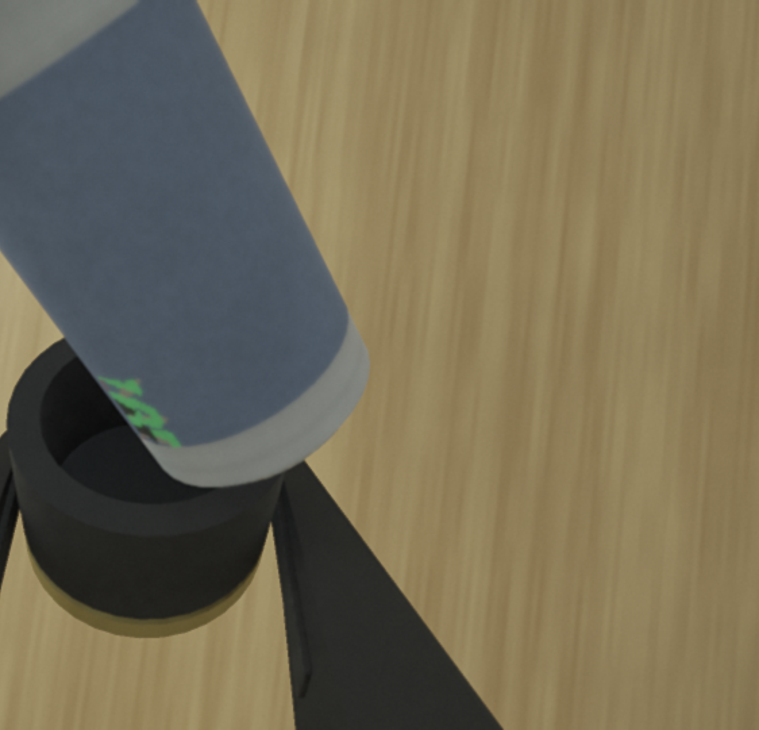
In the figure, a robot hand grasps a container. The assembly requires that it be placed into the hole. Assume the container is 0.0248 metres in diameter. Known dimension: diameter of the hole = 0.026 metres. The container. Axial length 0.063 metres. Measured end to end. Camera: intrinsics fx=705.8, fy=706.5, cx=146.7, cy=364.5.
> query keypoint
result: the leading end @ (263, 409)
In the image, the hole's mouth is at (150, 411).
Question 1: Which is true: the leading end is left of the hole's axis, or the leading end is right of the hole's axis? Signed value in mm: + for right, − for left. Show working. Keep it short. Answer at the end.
Leading end at (263, 409), hole at (150, 411)
Gap along the axis ≈ 6.0 mm
Pushed straight in, it lands at (255, 444)
Its miss has a component of 108.7 px right
Scale that way ≈ 8.67 px/mm
Offset = 108.7 / 8.67 = 12.5 mm
Final answer: +12.5
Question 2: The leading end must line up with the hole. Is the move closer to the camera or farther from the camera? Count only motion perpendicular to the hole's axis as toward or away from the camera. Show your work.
Leading end at (263, 409), hole at (150, 411)
Gap along the axis ≈ 6.0 mm
Pushed straight in, it lands at (255, 444)
Its miss has a component of 18.8 px closer to the camera
Scale that way ≈ 6.61 px/mm
Offset = 18.8 / 6.61 = 2.8 mm
Final answer: Farther
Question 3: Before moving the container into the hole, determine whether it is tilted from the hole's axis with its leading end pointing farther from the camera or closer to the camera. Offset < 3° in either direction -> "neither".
Closer
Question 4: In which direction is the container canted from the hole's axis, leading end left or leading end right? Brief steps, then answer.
Leading end at (263, 409)
30 mm back along its center line: (116, 170)
If it were straight, that would be at (319, 152)
The difference has a component of 200.7 px left
At about 12.1 px/mm, that's 200.7 / 12.1 = 16.6 mm
Its back end leans asin(16.6 / 30) = 34° that way, so its leading end points right
Final answer: Right
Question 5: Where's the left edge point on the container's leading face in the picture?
(179, 437)
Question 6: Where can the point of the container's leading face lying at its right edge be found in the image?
(357, 378)
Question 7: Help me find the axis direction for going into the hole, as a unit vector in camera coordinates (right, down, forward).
[-0.03, 0.71, 0.71]
